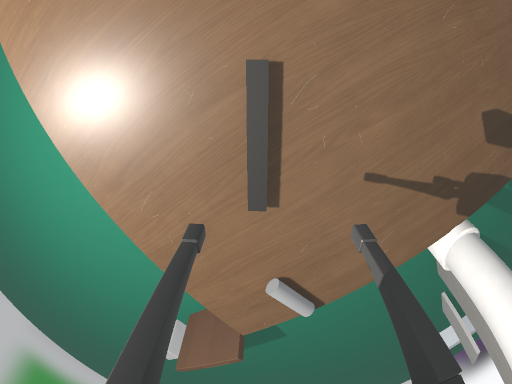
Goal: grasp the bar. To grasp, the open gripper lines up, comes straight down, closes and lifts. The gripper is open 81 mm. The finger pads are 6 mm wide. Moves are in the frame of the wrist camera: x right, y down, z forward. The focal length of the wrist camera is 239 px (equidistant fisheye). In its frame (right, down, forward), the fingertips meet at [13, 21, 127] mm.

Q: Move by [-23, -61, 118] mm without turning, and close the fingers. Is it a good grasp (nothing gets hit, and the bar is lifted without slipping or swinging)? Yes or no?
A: Yes

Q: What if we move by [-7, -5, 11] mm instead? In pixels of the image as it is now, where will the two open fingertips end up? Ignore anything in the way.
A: [198, 219] and [334, 220]

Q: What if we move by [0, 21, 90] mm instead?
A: [226, 237] and [313, 238]

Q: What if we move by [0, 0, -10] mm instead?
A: [201, 233] and [358, 233]

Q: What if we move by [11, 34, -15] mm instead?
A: [223, 299] and [374, 294]
